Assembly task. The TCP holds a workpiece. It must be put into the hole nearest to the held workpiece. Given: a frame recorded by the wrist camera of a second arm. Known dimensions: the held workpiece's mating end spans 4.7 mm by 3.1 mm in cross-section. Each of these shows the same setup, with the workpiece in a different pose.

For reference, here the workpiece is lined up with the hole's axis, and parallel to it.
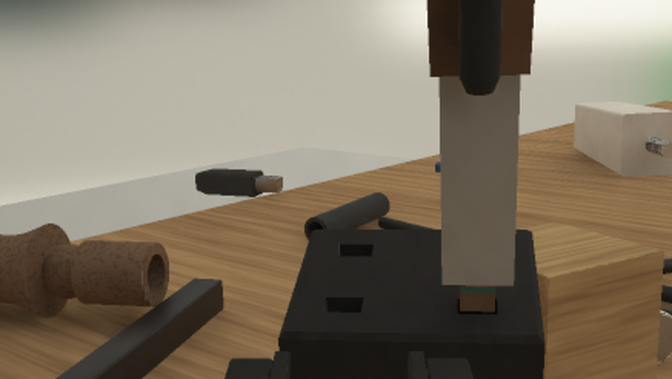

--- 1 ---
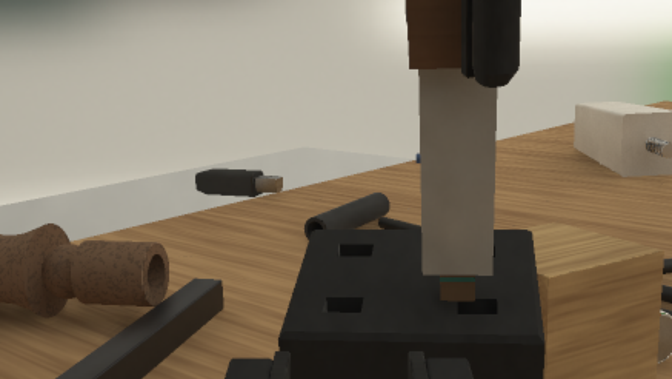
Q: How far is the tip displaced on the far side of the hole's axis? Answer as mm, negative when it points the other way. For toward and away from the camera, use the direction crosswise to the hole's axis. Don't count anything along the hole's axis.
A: 2.5
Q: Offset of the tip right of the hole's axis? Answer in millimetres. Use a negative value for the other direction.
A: -2.7
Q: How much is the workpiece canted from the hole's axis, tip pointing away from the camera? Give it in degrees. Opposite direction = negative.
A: 0
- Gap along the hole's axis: 0.2 mm
